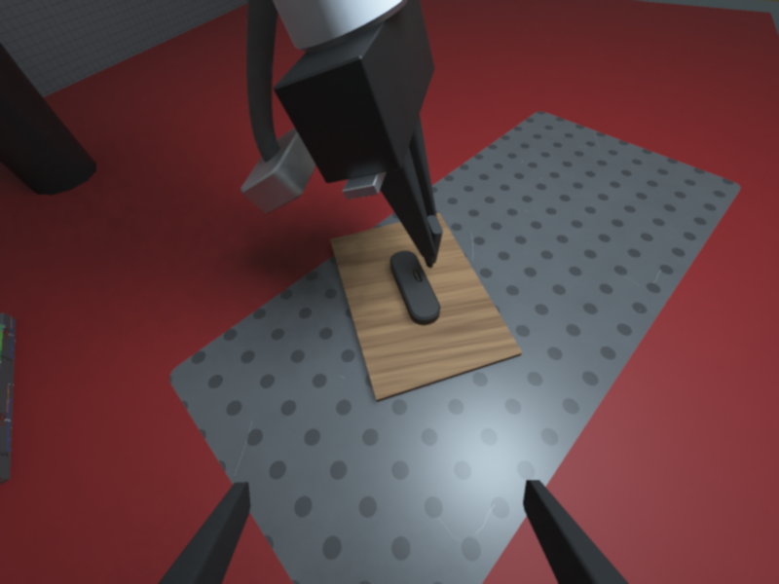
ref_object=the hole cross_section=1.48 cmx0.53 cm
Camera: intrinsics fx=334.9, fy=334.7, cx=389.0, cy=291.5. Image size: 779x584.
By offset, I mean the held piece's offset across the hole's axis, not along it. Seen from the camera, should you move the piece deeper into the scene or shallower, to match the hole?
Shallower

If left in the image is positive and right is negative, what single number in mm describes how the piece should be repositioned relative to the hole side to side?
+8.5 mm

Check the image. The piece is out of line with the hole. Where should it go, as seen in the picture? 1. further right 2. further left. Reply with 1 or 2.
2

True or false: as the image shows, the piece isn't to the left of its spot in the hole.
True

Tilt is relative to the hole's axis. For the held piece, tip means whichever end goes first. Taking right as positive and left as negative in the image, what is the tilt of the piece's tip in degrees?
-4°

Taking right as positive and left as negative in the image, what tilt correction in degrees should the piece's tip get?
4°
